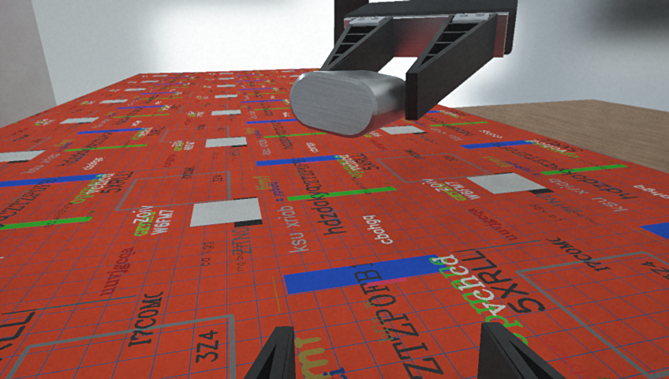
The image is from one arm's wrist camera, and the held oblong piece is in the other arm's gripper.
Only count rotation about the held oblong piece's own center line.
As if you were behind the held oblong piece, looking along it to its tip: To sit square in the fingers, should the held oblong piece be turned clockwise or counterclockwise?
Clockwise
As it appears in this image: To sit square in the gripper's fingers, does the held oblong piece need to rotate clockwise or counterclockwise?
Counterclockwise
